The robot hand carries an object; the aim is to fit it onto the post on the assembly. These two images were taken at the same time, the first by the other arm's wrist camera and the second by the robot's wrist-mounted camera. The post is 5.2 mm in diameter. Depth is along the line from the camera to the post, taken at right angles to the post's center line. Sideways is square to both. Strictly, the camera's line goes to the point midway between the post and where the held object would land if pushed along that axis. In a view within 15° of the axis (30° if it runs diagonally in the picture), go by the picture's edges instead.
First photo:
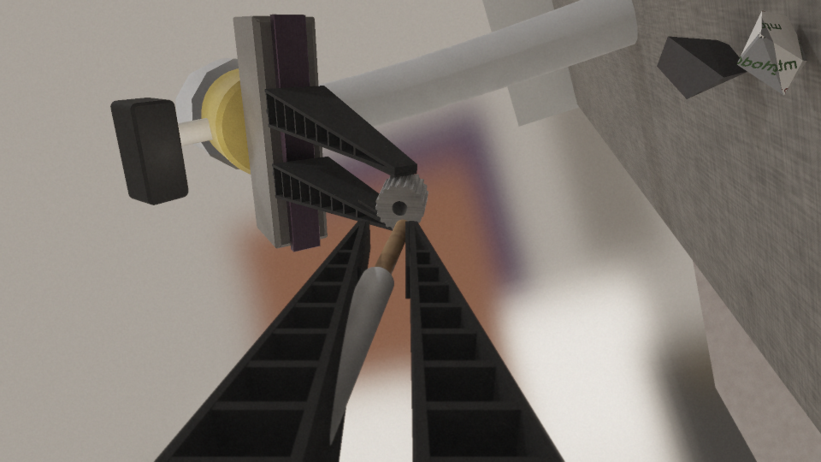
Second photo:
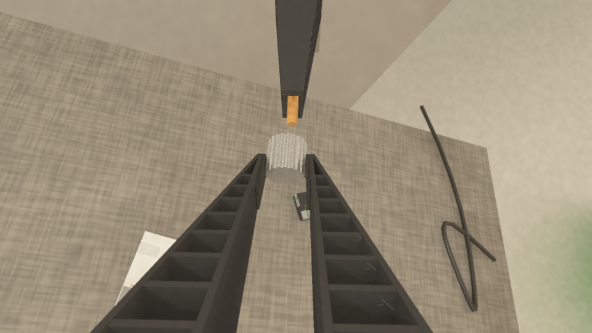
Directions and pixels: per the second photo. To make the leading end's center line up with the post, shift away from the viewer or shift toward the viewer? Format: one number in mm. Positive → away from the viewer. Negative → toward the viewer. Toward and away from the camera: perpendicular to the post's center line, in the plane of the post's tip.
3.5

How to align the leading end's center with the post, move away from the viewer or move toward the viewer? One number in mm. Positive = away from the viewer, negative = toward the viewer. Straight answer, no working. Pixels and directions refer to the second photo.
3.5

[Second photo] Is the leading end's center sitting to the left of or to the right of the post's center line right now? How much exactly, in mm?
Left, 1.5 mm

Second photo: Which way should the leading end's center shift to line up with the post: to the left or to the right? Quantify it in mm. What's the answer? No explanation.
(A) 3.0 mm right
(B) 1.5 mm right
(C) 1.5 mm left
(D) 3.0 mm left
B

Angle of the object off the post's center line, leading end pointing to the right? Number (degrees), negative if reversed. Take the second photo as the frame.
2

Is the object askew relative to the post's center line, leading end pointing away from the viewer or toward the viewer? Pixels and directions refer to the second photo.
Away
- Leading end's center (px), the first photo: (399, 208)
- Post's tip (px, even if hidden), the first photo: (403, 226)
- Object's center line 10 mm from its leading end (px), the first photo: (403, 198)
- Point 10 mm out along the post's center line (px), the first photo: (408, 215)
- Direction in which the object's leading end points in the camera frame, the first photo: [-0.13, 0.41, -0.90]
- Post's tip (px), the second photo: (291, 124)
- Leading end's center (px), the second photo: (287, 143)
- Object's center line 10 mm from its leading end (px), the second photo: (286, 163)
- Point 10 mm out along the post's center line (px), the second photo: (291, 142)
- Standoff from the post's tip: 12.2 mm
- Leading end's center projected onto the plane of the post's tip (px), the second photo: (288, 119)
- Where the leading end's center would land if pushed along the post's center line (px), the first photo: (392, 221)
